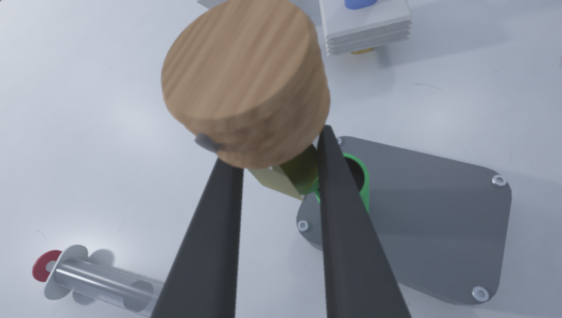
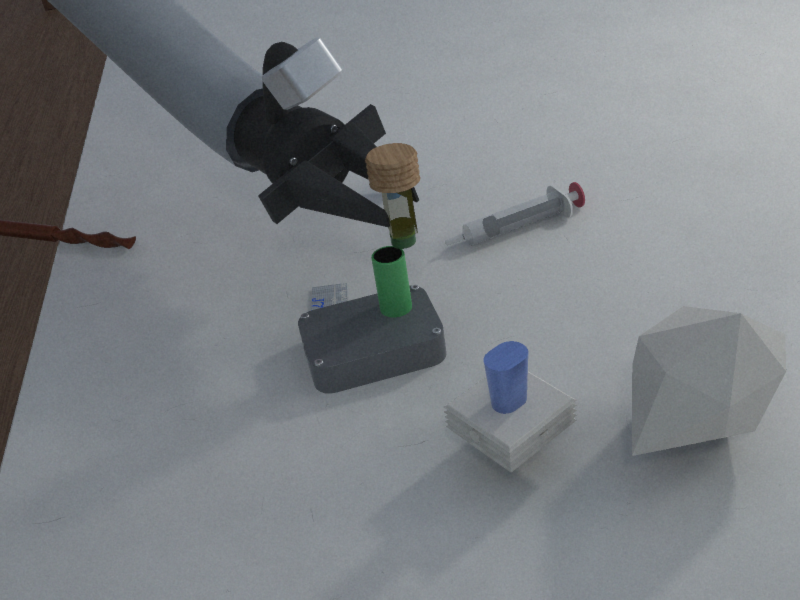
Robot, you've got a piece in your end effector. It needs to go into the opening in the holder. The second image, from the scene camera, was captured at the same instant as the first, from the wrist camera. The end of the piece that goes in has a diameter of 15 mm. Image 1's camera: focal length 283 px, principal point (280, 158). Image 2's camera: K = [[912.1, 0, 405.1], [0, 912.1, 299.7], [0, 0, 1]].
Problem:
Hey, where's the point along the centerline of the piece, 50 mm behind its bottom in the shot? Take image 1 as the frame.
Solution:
(248, 82)
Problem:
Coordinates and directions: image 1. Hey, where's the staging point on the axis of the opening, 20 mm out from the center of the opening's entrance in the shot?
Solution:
(333, 150)
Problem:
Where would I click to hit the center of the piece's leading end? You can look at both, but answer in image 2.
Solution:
(403, 242)
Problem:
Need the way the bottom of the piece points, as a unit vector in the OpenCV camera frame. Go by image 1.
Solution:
[0.28, 0.41, 0.87]
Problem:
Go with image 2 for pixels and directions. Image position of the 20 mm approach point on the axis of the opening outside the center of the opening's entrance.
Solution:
(383, 226)
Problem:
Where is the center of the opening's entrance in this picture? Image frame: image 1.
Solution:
(339, 177)
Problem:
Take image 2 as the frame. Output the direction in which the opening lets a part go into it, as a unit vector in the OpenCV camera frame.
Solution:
[0.12, 0.80, 0.59]
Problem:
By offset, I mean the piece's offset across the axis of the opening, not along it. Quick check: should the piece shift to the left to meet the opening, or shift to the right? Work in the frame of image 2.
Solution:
It should shift to the left.
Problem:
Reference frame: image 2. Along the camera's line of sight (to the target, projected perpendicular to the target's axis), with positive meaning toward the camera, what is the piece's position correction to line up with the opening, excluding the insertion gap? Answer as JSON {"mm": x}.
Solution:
{"mm": 5.8}
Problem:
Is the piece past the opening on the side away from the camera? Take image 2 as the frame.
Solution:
Yes
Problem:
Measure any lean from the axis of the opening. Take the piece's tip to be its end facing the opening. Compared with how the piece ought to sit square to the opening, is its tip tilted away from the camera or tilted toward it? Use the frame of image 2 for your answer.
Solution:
Toward it
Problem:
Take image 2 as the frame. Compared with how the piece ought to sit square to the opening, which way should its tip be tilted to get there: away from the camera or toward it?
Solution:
Away from the camera
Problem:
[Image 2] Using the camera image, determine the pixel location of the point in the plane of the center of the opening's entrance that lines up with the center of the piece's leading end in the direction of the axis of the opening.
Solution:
(404, 246)
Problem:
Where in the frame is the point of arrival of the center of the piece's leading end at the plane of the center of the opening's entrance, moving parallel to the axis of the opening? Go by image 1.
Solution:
(305, 178)
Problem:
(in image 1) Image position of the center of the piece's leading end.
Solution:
(303, 175)
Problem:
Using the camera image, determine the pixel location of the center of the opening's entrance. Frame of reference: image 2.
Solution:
(387, 254)
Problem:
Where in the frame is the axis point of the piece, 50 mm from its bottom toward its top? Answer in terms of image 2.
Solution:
(392, 167)
